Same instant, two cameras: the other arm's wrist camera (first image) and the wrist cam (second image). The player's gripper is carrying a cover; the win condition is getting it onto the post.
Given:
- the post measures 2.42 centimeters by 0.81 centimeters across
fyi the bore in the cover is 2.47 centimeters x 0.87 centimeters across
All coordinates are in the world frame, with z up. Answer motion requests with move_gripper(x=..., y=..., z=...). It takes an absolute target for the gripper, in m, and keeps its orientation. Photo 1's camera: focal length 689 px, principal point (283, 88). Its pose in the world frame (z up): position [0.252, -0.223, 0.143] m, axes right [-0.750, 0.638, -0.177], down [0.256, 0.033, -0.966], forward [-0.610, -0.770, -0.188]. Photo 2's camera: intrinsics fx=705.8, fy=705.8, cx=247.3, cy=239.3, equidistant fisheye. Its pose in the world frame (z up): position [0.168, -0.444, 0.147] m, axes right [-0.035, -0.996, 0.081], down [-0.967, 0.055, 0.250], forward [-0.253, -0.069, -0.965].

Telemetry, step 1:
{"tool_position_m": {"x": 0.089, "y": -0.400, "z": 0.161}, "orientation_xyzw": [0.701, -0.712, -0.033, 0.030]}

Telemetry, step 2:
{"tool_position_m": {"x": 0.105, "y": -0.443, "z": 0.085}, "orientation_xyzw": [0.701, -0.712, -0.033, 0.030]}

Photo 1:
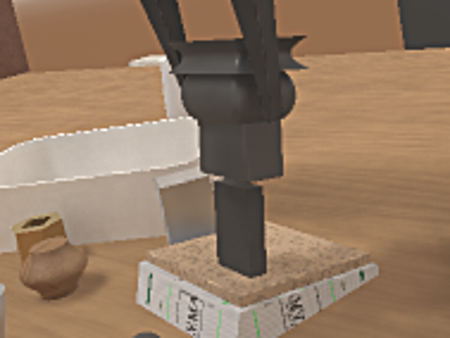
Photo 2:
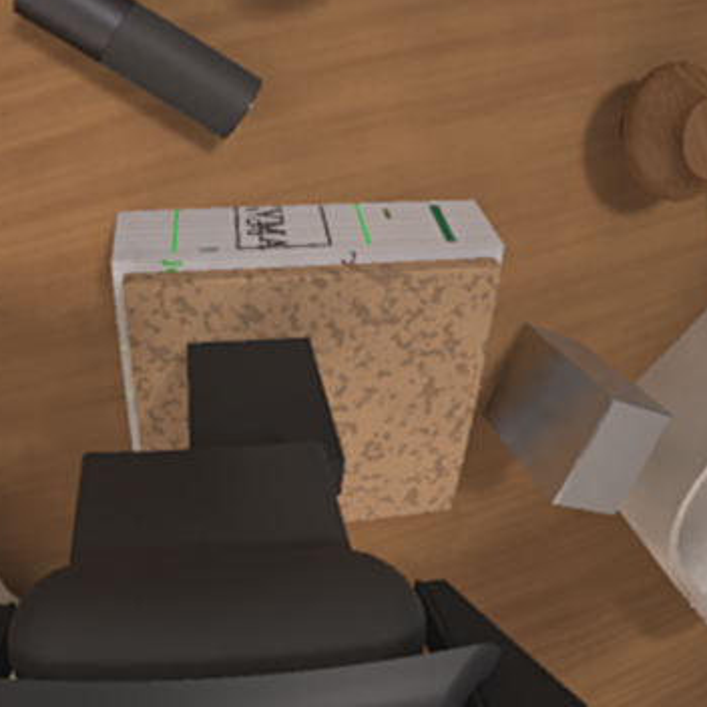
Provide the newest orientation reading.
[0.701, -0.712, -0.033, 0.030]
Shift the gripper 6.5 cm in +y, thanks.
move_gripper(x=0.105, y=-0.378, z=0.085)
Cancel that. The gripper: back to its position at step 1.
move_gripper(x=0.089, y=-0.400, z=0.161)
